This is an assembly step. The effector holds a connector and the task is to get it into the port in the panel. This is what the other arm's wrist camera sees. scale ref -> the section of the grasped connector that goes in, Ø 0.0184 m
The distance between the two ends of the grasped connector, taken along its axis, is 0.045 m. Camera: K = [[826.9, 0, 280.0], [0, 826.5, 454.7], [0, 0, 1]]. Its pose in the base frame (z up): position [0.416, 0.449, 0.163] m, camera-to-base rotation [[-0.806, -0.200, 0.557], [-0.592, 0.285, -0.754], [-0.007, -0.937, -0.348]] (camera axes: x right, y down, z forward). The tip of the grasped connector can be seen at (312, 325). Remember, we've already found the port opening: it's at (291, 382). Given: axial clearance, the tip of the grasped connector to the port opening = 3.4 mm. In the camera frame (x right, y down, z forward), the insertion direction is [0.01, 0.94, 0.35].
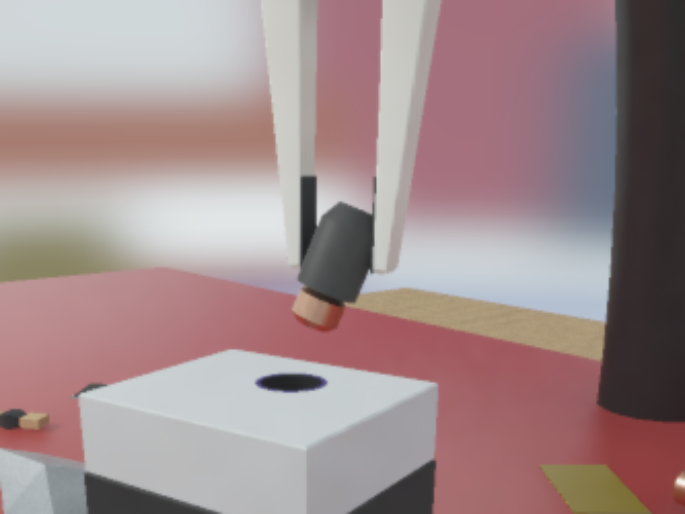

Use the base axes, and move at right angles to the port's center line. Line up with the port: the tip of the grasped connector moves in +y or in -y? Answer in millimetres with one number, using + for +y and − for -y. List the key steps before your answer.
Move right ≈ -6.9 mm, along [-0.82, -0.57, 0.00]
Move away from the camera ≈ -69.0 mm, along [0.57, -0.82, 0.00]
y: -6.9 × -0.57 + -69.0 × -0.82 = 60.5 mm
Answer: +60.5
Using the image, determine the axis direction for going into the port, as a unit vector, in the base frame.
[0.00, 0.00, -1.00]
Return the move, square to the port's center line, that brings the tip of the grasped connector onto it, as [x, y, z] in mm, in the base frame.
[-33.7, 60.6, 0.0]
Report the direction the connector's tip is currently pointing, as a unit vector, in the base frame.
[0.30, 0.22, -0.93]
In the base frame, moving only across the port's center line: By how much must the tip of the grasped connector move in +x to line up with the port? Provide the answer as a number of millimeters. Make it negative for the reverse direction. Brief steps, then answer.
Move right ≈ -6.9 mm, along [-0.82, -0.57, 0.00]
Move away from the camera ≈ -69.0 mm, along [0.57, -0.82, 0.00]
x: -6.9 × -0.82 + -69.0 × 0.57 = -33.7 mm
Answer: -33.7
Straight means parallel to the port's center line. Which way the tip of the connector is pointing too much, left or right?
It points too much to the left.
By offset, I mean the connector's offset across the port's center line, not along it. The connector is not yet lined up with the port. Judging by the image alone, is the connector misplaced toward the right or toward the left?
Toward the right
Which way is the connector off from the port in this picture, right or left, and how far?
Right, 6.9 mm
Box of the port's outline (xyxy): [259, 374, 322, 390]
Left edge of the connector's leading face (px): (296, 319)
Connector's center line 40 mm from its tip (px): (353, 223)
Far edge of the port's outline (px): (291, 374)
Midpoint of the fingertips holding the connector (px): (342, 269)
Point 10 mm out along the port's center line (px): (291, 349)
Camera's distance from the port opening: 25.1 cm
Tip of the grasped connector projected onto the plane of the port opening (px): (311, 334)
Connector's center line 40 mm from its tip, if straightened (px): (312, 215)
